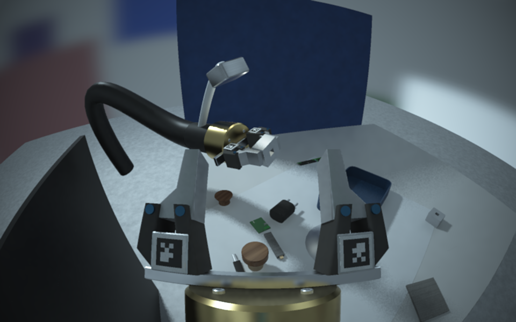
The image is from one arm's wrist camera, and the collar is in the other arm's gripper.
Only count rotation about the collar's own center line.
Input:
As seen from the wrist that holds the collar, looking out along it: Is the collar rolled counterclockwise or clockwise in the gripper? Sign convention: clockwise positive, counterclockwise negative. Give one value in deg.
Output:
12
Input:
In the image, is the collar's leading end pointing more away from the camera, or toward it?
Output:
Toward
